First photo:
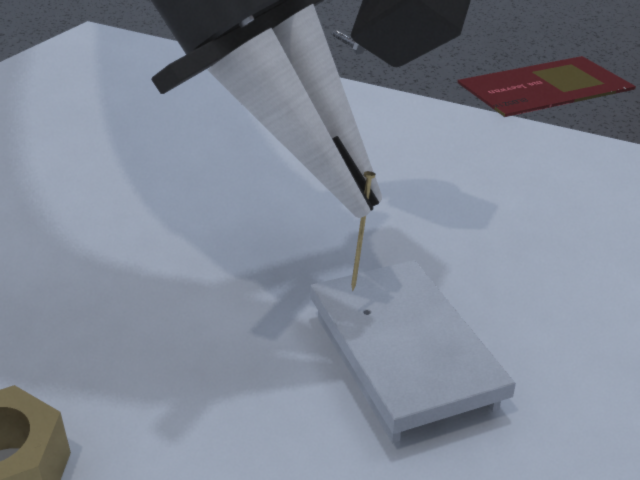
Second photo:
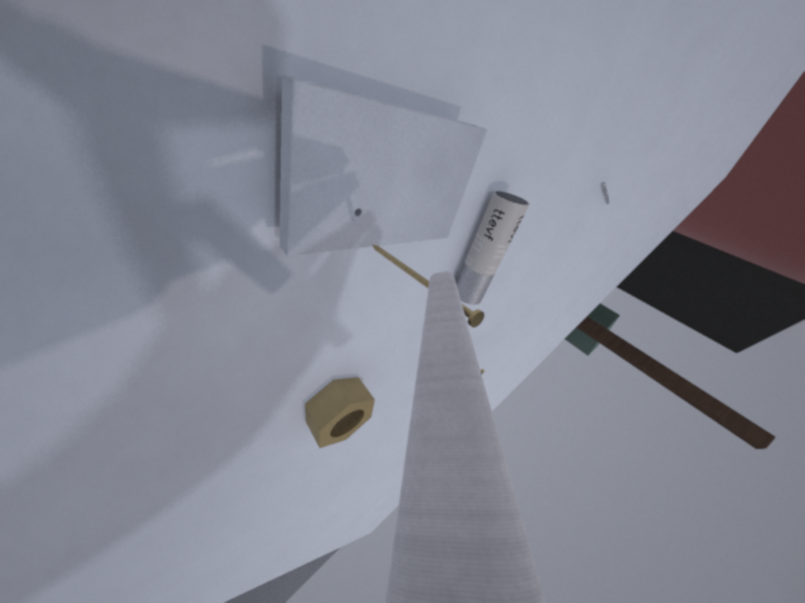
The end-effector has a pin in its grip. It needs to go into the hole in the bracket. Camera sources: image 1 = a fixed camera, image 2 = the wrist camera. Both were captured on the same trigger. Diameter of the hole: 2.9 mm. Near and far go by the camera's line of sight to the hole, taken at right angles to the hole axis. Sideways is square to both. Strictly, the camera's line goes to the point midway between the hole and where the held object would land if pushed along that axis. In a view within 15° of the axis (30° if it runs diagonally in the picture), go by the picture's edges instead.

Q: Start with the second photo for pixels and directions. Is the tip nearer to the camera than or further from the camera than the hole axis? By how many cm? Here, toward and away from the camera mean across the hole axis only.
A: Further, 0.31 cm
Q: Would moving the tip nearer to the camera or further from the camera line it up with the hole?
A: Nearer
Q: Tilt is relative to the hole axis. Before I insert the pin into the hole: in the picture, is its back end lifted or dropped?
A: Lifted
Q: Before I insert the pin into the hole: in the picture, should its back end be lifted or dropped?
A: Dropped
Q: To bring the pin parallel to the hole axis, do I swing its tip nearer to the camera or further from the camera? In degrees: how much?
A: Nearer, 9.8 degrees
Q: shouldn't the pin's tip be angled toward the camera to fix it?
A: yes
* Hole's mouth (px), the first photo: (366, 311)
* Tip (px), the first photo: (352, 291)
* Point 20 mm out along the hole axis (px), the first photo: (369, 270)
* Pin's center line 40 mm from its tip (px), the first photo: (366, 194)
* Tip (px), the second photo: (372, 245)
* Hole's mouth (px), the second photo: (358, 212)
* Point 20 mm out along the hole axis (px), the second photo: (392, 239)
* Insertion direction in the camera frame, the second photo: [-0.60, -0.58, 0.55]
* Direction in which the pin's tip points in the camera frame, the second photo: [-0.55, -0.47, 0.69]
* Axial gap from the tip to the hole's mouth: 1.16 cm
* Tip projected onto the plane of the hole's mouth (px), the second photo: (354, 229)
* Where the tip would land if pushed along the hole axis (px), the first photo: (351, 314)
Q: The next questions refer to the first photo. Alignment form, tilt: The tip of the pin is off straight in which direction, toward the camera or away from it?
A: The tip is off straight by 9.0° toward the camera.
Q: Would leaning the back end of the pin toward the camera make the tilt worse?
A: No
